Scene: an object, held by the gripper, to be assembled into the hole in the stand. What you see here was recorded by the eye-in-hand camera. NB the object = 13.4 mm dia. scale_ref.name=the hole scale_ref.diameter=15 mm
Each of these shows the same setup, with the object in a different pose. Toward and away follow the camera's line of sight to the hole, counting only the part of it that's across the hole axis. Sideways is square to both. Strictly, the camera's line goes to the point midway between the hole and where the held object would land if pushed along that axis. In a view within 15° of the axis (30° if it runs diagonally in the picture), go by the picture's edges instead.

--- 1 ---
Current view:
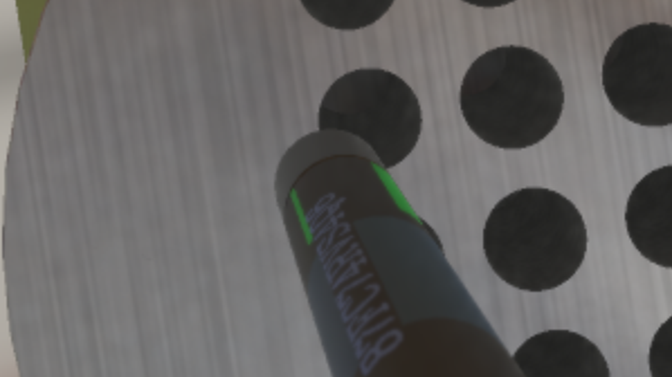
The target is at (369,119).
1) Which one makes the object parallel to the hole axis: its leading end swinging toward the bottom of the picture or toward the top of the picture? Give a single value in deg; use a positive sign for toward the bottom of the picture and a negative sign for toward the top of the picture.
1.0
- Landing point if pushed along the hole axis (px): (315,127)

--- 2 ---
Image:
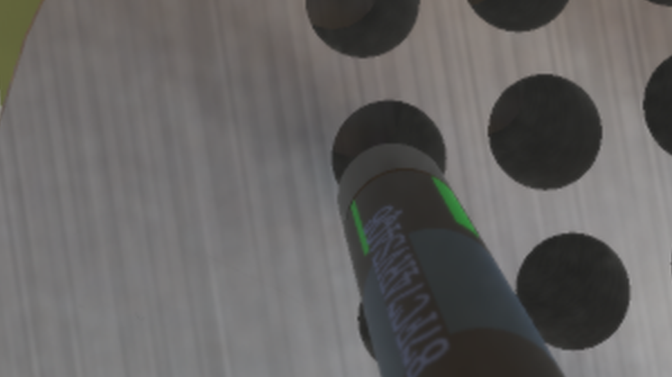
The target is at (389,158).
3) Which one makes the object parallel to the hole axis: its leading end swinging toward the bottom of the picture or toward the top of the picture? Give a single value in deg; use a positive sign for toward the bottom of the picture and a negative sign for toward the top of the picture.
2.8
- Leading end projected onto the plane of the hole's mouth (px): (379,177)

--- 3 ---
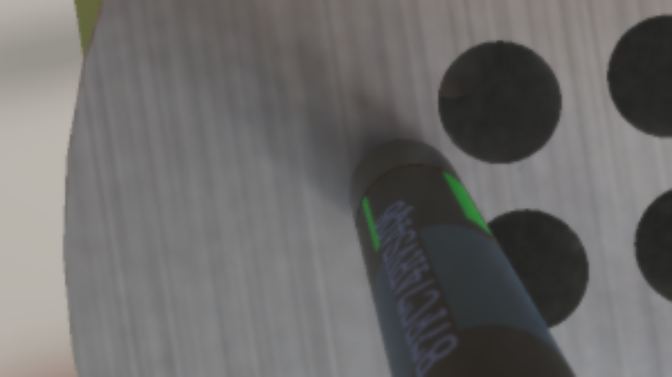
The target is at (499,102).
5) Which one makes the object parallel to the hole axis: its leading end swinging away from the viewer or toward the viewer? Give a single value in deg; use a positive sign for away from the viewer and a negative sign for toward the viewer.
0.0
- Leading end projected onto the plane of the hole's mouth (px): (403,189)

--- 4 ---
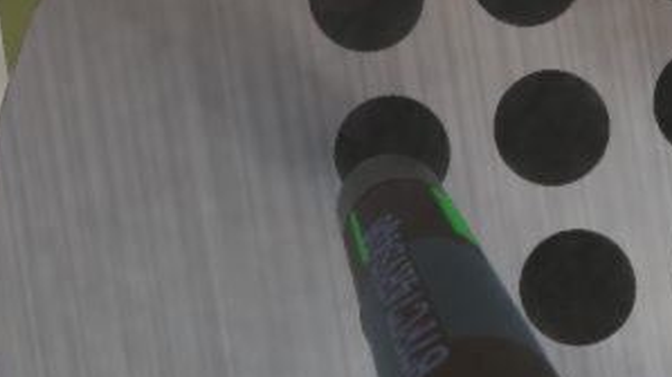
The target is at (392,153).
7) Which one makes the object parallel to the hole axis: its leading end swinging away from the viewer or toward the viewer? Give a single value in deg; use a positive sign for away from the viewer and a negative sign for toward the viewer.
-0.6
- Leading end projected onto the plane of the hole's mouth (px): (382,186)

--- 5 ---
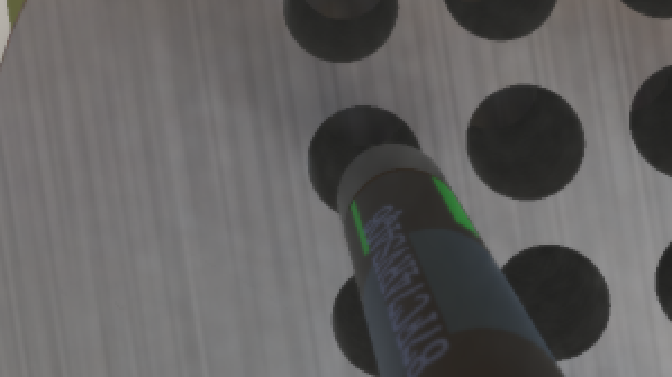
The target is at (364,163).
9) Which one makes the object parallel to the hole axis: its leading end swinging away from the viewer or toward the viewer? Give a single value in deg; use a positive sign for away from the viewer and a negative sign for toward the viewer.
-0.1
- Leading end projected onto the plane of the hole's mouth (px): (389,172)

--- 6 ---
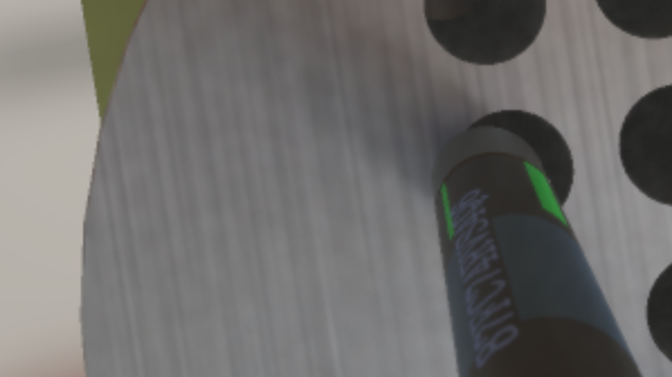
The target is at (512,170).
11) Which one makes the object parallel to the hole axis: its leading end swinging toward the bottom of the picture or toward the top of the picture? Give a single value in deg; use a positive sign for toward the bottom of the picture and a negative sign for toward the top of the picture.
1.0
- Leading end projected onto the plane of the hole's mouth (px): (482,173)

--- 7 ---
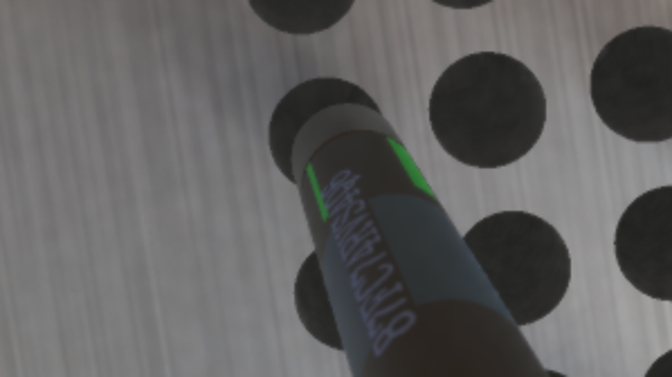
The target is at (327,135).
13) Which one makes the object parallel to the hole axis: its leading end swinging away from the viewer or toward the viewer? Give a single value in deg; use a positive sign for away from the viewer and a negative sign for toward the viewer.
1.3
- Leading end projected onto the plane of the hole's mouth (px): (340,137)

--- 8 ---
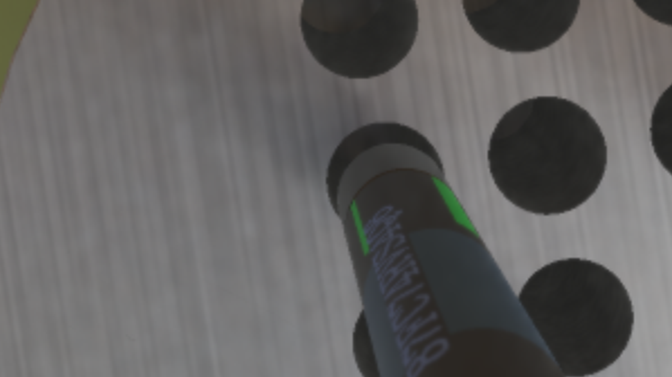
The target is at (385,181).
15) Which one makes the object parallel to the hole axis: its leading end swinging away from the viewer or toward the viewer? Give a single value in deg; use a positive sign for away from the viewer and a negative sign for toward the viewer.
0.0
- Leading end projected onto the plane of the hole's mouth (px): (385,181)
